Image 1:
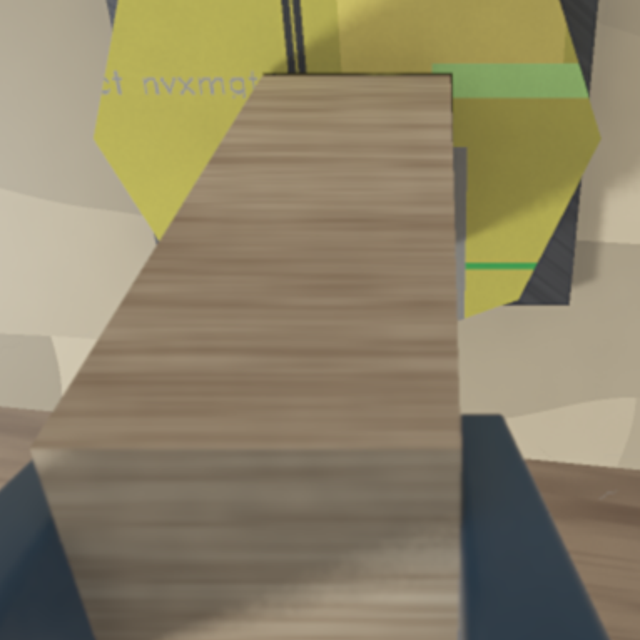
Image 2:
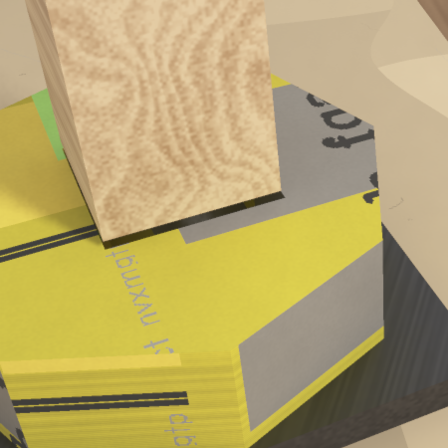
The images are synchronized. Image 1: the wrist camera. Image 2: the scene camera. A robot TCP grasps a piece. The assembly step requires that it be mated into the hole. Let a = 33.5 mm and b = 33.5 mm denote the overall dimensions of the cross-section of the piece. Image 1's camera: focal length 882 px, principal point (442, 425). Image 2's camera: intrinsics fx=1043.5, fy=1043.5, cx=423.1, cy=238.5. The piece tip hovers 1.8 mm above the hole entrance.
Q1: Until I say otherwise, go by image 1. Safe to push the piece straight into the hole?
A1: Yes. It's lined up and straight, so push it straight in.
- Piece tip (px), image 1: (361, 168)
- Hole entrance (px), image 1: (362, 166)
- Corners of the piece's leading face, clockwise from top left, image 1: (262, 75), (450, 75), (449, 250), (282, 250)
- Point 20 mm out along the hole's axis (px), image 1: (354, 206)
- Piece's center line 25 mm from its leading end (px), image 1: (350, 221)
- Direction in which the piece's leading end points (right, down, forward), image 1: [0.00, -0.59, 0.81]
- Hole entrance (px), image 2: (170, 172)
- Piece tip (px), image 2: (168, 165)
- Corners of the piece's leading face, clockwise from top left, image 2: (61, 142), (223, 102), (281, 190), (103, 241)
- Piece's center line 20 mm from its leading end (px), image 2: (152, 76)
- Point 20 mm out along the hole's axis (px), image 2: (155, 84)
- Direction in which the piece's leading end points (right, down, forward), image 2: [-0.02, 0.76, 0.65]
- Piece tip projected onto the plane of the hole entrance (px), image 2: (169, 173)
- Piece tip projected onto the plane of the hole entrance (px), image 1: (362, 165)
